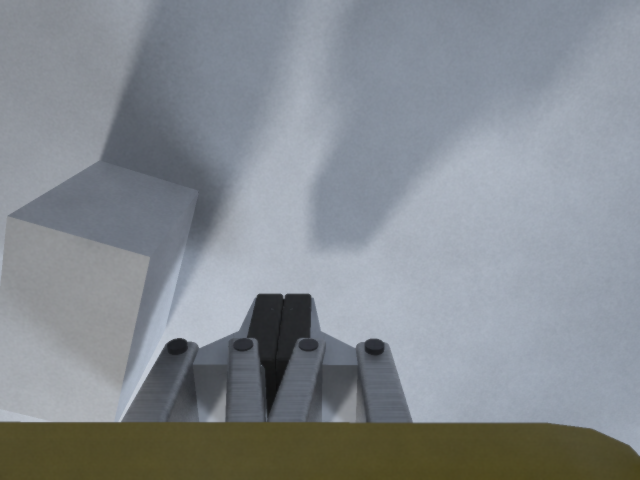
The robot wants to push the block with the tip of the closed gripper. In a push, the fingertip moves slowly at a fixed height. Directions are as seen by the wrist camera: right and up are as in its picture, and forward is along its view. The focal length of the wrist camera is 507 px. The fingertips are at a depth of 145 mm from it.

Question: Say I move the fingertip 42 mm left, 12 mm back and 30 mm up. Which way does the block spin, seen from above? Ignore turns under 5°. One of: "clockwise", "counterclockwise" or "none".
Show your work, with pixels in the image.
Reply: The push goes from [285, 326] to [123, 221].
In the image, it goes mostly left.
The center of mass is at [104, 287]. Projected to the push's height, it's at [112, 277].
The push's line passes above the center of mass.
Pushing left, above the center of mass, turns it counterclockwise.
Answer: counterclockwise
